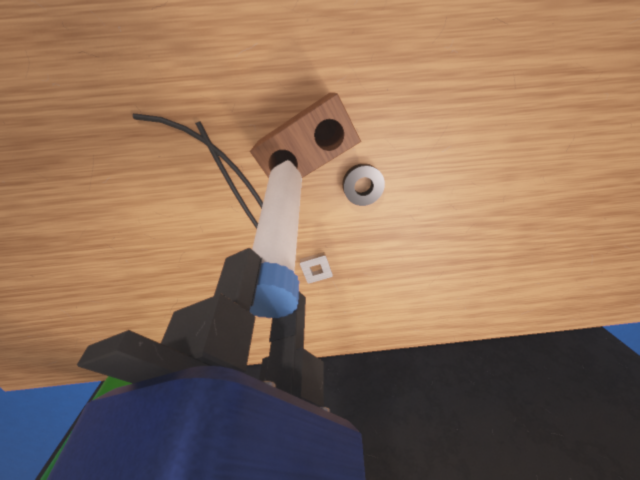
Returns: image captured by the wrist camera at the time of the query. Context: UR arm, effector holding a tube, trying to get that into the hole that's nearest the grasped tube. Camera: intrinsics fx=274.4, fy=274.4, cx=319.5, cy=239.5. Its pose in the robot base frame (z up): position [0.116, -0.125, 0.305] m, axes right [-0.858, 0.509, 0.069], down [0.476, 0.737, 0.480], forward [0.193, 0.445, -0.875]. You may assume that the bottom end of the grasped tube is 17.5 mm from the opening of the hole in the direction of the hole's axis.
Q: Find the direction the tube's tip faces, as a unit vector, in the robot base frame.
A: [-0.20, -0.21, -0.96]

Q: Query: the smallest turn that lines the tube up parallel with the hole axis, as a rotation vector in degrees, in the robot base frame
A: [12, -12, 0]

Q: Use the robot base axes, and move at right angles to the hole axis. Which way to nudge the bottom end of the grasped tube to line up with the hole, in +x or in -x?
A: +x

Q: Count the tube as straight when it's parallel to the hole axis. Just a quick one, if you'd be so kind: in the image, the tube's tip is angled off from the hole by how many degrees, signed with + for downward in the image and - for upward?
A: -17°

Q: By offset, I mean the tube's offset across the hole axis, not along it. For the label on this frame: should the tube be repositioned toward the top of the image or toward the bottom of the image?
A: Bottom

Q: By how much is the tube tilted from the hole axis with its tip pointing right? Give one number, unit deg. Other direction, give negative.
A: 4

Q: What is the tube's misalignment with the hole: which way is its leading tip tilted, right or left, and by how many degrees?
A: Right, 4 degrees
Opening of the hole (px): [283, 164]
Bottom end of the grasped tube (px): [288, 164]
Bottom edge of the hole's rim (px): [284, 178]
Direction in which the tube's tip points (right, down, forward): [0.00, -0.71, 0.70]
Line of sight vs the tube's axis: 31°
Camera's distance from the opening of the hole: 25.3 cm
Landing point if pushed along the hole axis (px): [288, 159]
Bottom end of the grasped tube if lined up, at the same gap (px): [282, 169]
